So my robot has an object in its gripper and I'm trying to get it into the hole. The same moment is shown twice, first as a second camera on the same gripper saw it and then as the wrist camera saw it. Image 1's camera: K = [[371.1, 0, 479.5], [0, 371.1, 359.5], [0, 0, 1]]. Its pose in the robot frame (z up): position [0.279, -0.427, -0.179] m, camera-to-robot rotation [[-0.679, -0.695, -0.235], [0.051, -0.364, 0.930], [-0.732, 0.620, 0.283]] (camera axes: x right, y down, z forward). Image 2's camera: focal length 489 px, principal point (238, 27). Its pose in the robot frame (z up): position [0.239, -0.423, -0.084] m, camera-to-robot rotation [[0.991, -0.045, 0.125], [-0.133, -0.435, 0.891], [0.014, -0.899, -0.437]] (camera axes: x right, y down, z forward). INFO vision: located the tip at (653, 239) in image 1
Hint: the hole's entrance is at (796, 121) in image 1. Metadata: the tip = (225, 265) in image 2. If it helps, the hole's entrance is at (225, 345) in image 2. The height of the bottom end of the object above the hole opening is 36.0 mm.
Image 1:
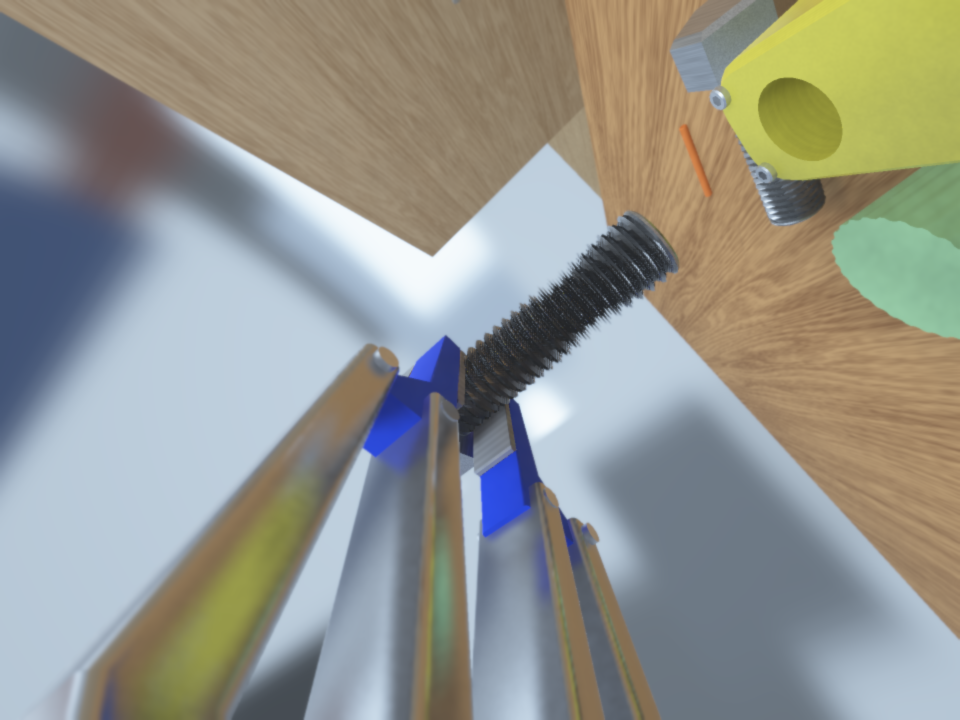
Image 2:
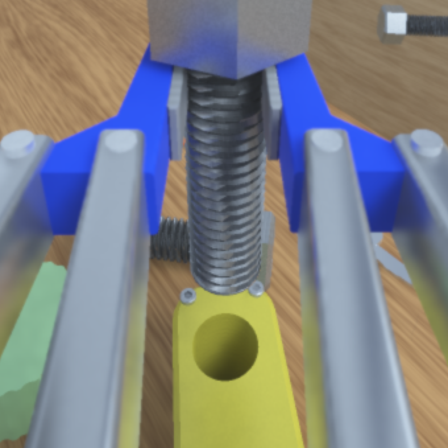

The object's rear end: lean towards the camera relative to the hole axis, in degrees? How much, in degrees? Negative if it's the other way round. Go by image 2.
-0.1

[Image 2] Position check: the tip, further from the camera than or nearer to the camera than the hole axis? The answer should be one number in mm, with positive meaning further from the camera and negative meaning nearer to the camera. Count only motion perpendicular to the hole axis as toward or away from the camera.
0.0
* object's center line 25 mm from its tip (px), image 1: (571, 307)
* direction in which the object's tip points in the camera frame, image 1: [0.73, -0.62, -0.28]
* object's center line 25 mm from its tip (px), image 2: (225, 197)
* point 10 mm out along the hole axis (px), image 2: (225, 324)
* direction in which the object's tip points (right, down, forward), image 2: [-0.01, 0.90, 0.44]
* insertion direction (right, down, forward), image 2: [-0.01, 0.90, 0.44]
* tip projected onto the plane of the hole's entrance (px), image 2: (225, 345)
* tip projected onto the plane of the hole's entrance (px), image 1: (796, 121)
